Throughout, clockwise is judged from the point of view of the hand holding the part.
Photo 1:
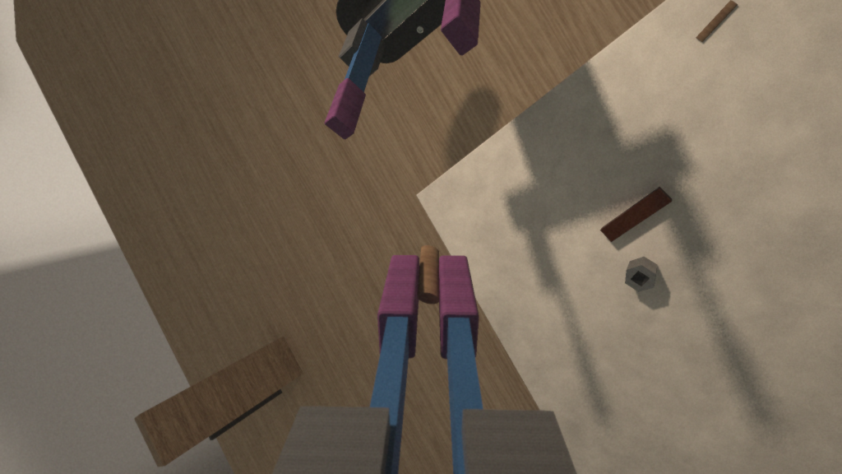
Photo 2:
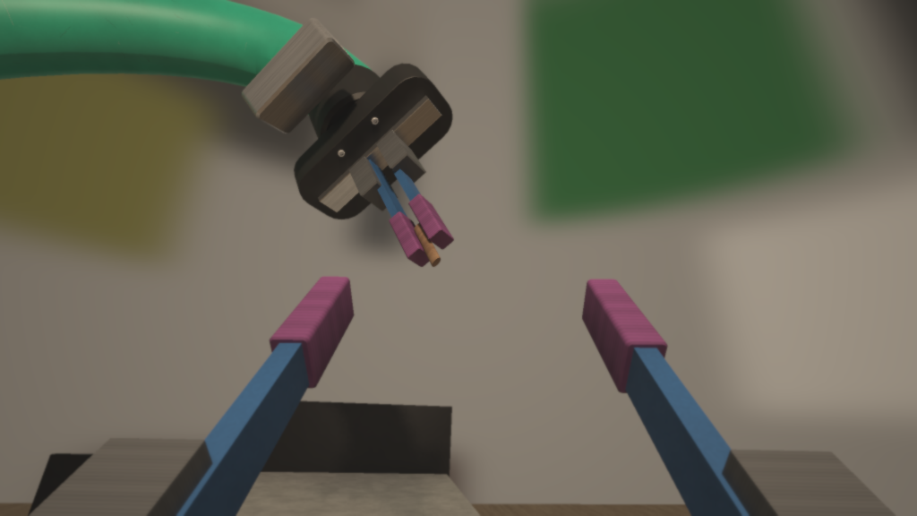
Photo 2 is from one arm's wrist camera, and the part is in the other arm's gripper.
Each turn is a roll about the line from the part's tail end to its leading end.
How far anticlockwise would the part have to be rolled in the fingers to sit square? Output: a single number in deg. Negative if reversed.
+17
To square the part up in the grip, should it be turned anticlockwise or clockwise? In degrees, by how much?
anticlockwise, 17°
